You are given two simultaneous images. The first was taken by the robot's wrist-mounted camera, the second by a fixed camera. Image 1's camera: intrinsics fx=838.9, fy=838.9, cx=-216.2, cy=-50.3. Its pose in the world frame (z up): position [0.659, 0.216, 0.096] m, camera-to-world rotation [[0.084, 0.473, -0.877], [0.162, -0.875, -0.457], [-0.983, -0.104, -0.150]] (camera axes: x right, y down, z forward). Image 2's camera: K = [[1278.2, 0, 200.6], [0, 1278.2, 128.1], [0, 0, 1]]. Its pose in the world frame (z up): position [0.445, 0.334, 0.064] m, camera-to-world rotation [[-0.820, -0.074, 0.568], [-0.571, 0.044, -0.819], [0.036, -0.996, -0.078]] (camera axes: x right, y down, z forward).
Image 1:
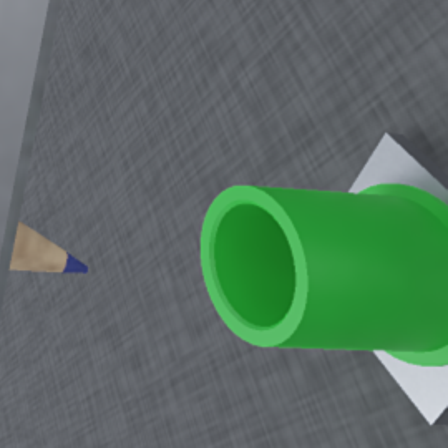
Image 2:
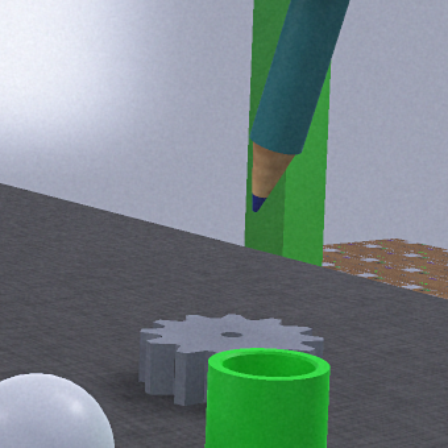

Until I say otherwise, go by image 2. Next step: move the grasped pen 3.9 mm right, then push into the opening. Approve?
Not yet. Tilt the grasped pen's back end 14° left and 12° farther from the camera, pivoting on its leading end. Then make that move, and push it straight in.
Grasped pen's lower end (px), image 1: (87, 269)
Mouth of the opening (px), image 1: (249, 263)
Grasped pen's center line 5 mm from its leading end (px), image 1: (53, 258)
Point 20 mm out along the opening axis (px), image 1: (132, 257)
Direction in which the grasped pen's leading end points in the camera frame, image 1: [0.95, 0.29, -0.11]
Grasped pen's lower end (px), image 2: (254, 211)
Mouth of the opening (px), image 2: (268, 363)
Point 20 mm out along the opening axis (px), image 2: (273, 262)
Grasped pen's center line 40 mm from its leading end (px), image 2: (315, 17)
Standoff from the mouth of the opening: 29.7 mm
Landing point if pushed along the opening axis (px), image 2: (248, 360)
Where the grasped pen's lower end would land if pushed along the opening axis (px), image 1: (267, 278)
